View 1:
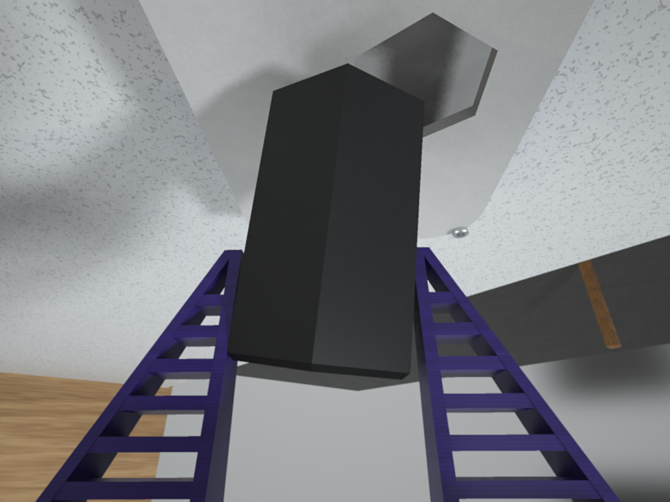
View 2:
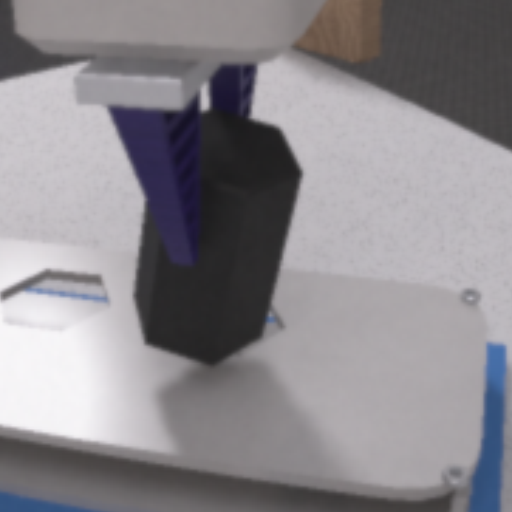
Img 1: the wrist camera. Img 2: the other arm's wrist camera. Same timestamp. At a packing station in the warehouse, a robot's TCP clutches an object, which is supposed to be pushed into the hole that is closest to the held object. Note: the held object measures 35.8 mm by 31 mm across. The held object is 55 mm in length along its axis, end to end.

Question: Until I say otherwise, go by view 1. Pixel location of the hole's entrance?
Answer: [419, 89]
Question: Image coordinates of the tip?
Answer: [348, 117]
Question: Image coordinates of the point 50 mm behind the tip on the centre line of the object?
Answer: [322, 342]
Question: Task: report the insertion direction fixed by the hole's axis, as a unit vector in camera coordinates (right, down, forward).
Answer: [0.00, -0.88, 0.47]
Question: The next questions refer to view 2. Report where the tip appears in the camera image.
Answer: [196, 319]
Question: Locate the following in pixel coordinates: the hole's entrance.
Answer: [222, 319]
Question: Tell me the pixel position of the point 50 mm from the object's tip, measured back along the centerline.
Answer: [225, 163]
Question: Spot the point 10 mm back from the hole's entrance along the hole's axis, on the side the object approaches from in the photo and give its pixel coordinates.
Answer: [221, 289]
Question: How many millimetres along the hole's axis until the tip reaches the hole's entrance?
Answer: 11 mm
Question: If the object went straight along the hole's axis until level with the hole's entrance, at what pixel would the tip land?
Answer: [198, 354]
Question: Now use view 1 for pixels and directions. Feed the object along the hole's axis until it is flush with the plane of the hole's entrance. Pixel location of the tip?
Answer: [347, 84]
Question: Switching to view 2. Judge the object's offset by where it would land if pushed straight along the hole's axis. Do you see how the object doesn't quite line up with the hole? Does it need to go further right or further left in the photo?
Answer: It needs to go further right.
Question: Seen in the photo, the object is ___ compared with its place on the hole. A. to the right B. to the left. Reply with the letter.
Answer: B
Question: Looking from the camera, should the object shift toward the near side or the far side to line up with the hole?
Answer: Far side
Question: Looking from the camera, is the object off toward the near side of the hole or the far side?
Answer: Near side
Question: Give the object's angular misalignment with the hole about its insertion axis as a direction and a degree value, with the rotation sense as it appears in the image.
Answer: clockwise 1.7 deg
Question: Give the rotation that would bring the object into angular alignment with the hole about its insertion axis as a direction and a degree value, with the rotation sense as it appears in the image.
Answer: anticlockwise 1.7 deg
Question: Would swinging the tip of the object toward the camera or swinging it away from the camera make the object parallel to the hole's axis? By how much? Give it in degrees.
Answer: Toward, 10.2 degrees
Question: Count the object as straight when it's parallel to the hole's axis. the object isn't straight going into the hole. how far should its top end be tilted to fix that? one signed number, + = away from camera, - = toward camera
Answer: +10.2°
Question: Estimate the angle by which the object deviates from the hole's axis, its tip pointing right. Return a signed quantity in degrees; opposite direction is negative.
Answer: -9.6
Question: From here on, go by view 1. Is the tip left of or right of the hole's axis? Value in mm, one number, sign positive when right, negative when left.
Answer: -17
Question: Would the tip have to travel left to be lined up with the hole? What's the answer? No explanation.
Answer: No
